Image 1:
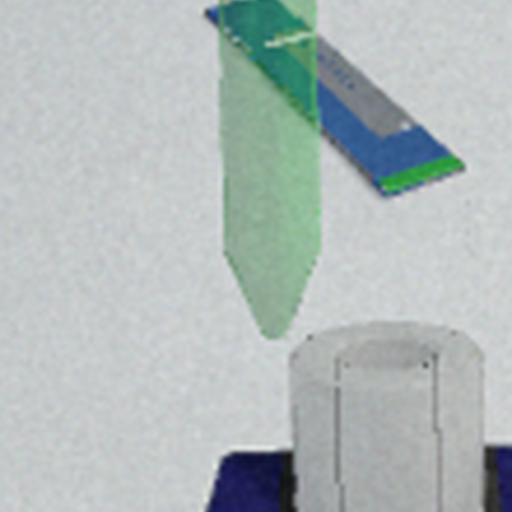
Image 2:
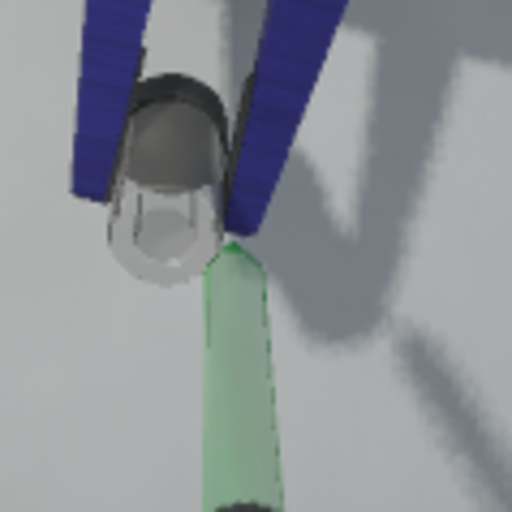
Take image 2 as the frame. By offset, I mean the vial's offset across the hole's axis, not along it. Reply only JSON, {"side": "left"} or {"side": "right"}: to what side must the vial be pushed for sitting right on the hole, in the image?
{"side": "left"}

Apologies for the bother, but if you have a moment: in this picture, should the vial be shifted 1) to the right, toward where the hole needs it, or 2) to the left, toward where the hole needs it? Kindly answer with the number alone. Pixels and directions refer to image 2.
2

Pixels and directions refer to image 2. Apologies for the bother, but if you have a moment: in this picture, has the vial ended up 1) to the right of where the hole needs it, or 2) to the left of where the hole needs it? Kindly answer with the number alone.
1
